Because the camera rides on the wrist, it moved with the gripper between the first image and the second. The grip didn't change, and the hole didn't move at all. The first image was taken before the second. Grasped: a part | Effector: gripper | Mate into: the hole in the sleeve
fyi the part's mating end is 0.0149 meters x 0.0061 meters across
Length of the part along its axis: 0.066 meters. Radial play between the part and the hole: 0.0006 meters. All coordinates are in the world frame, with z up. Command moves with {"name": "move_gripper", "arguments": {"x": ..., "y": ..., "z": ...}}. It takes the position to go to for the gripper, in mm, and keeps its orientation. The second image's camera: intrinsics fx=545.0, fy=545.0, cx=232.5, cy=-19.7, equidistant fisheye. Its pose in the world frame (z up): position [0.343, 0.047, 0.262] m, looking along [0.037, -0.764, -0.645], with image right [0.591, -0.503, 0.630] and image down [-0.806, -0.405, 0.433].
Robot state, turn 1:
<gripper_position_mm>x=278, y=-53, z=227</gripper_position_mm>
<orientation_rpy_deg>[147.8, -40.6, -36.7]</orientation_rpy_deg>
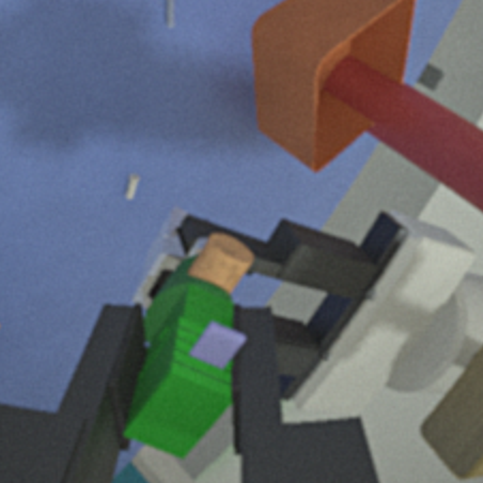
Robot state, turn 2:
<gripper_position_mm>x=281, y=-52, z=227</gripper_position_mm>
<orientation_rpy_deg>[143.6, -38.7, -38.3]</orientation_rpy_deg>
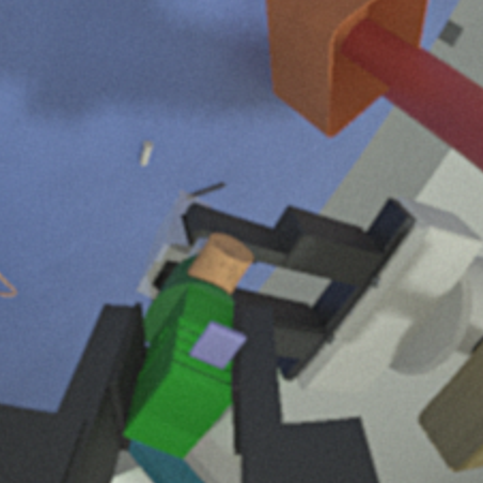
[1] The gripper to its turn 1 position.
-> {"name": "move_gripper", "arguments": {"x": 278, "y": -53, "z": 227}}
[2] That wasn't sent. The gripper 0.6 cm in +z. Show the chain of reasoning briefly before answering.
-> Now at x=281, y=-52, z=227
Move by x=0, y=0, z=6
x: 281 + 0 = 281
y: -52 + 0 = -52
z: 227 + 6 = 233
So: {"name": "move_gripper", "arguments": {"x": 281, "y": -52, "z": 233}}
